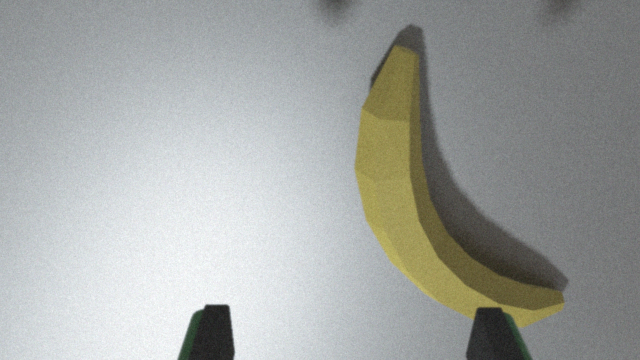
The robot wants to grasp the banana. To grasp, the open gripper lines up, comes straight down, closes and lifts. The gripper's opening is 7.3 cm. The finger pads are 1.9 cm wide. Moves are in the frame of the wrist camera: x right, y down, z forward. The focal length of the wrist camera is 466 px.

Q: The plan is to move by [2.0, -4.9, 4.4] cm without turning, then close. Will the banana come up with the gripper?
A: No.
